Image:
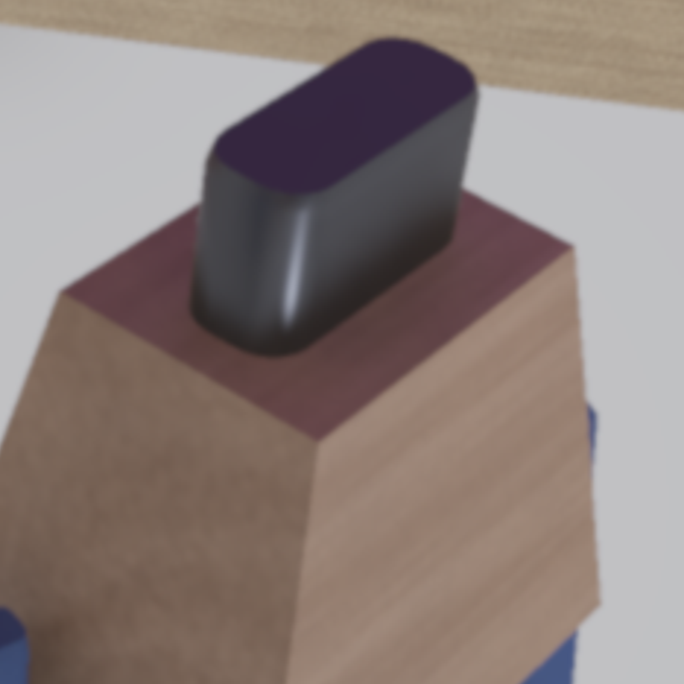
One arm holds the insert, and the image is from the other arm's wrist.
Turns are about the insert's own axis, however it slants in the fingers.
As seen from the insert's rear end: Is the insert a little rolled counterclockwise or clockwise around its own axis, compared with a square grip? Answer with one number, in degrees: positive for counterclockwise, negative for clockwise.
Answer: -16
